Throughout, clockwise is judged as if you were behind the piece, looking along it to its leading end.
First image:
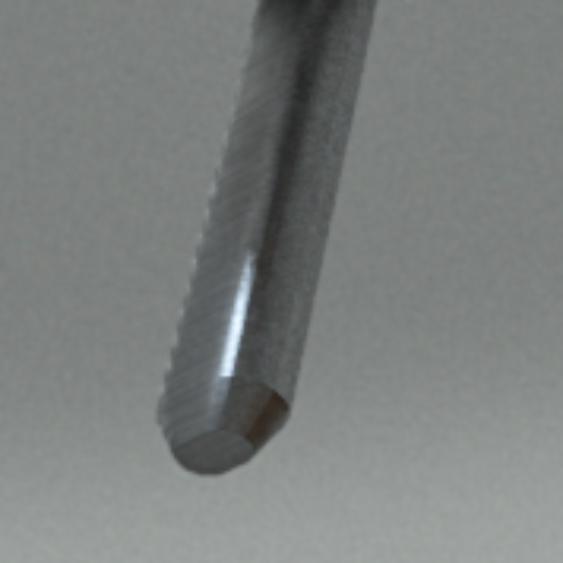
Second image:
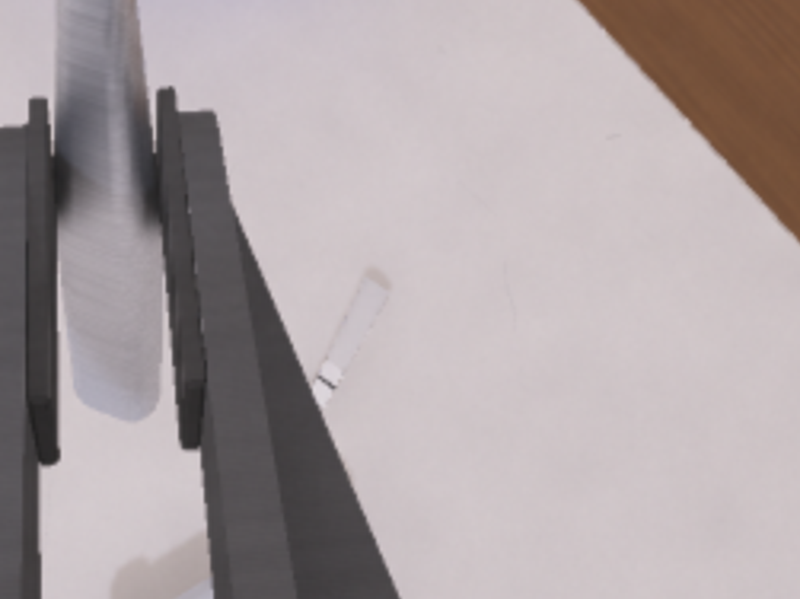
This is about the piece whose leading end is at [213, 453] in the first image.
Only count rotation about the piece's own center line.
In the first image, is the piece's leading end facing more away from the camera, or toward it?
toward

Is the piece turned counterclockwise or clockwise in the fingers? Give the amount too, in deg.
clockwise, 24°
